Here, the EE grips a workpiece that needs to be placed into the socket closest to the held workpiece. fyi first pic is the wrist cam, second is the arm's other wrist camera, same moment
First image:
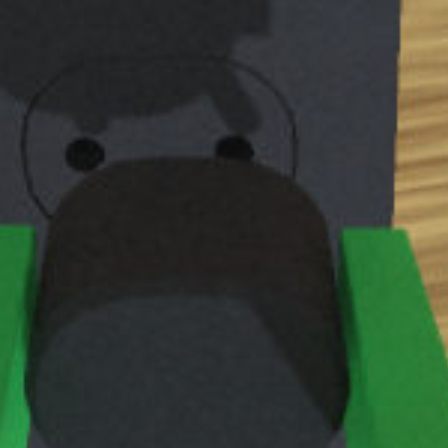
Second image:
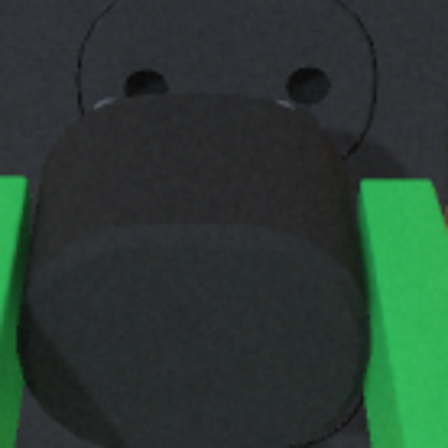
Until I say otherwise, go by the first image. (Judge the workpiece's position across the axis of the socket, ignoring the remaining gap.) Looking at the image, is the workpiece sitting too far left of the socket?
No
